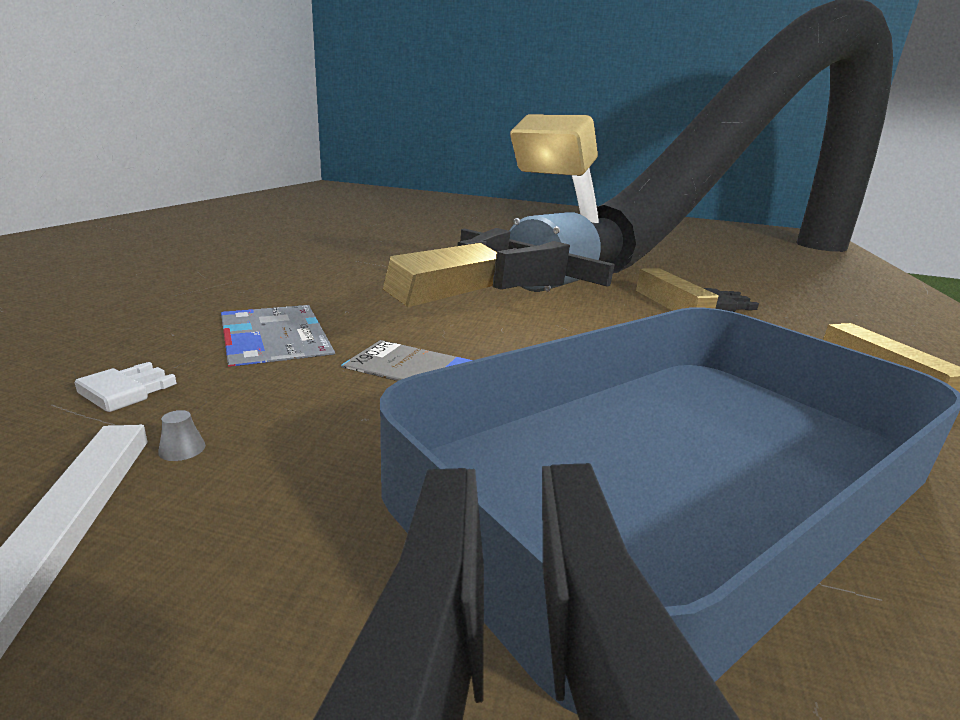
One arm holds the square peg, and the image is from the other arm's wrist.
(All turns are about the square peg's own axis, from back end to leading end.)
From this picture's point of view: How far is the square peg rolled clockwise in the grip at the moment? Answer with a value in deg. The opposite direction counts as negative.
15

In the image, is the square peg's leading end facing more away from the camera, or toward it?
toward

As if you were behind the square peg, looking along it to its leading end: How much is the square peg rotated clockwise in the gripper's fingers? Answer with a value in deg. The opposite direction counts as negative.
-15

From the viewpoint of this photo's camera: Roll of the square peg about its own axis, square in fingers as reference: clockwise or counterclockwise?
clockwise
